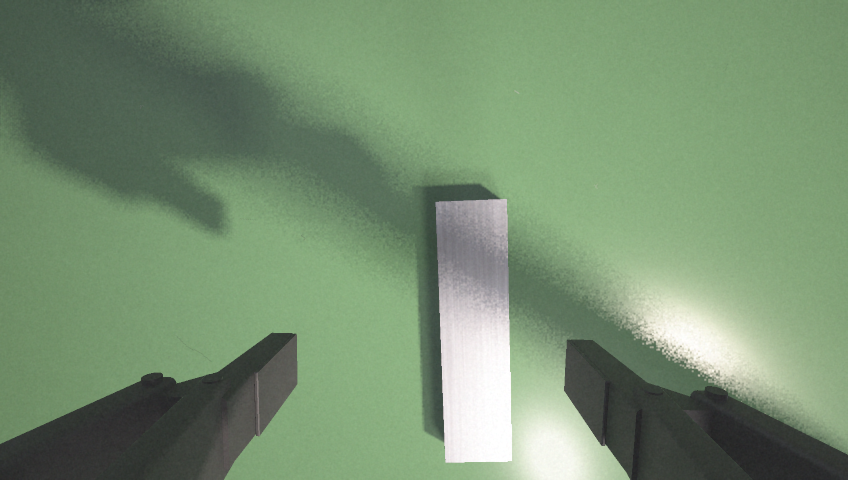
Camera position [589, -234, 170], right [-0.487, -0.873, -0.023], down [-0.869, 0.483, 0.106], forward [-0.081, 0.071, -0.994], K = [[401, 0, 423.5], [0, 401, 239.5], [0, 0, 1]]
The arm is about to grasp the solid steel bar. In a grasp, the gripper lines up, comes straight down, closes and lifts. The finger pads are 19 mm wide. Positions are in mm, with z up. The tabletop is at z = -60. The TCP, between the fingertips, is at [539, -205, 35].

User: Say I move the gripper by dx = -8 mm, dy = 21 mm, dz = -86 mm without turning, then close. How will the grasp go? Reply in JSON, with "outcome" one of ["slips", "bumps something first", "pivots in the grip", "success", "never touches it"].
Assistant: {"outcome": "bumps something first"}

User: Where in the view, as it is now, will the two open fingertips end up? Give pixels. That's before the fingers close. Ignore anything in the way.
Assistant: [323, 327] and [488, 331]

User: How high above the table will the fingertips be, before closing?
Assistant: 9 mm

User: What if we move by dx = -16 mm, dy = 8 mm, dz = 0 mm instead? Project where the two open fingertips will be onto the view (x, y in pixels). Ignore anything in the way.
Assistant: [302, 407] and [566, 414]

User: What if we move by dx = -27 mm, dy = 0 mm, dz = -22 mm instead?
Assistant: [349, 393] and [578, 399]

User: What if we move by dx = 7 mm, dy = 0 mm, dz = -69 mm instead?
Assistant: [335, 293] and [515, 297]

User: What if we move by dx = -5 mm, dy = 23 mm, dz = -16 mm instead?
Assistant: [267, 381] and [505, 387]
